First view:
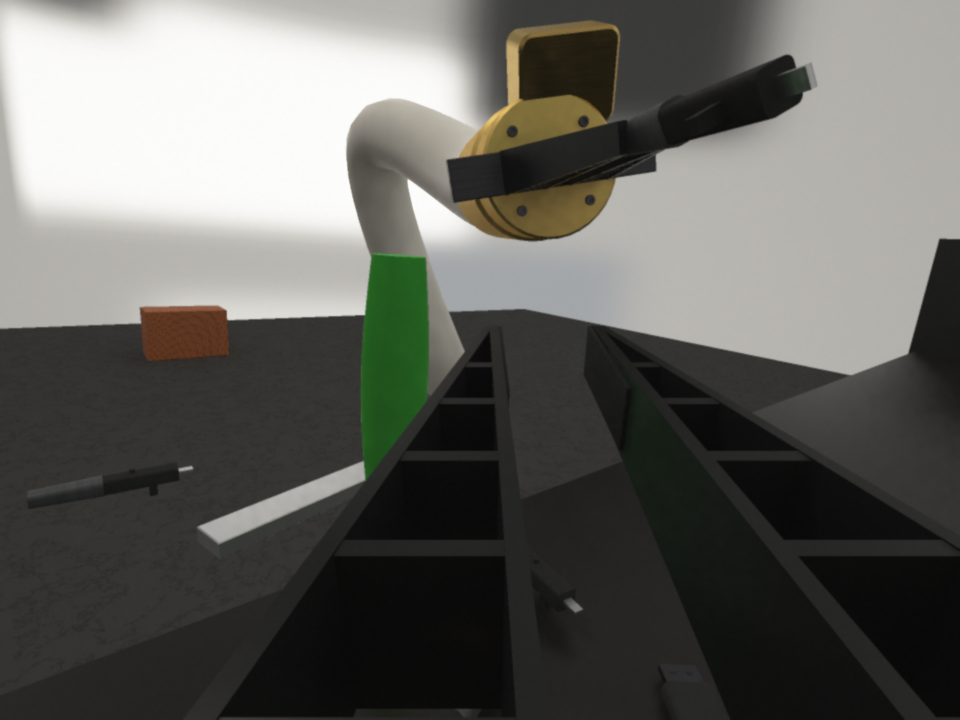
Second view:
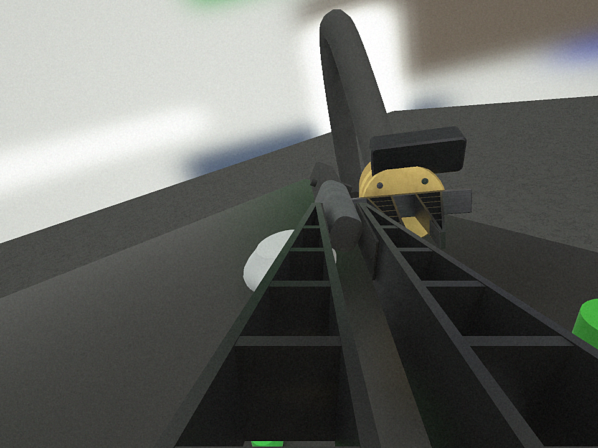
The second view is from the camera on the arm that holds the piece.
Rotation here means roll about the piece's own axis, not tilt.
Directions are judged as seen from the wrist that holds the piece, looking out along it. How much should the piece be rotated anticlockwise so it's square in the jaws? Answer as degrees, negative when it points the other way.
20
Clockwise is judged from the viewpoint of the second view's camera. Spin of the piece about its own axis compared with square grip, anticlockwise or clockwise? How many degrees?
20 degrees clockwise
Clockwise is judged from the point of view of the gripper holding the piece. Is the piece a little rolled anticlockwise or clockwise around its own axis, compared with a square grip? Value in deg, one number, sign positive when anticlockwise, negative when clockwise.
-20
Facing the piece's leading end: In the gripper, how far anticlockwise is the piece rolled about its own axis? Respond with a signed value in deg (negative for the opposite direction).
20
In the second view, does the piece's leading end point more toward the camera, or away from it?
away
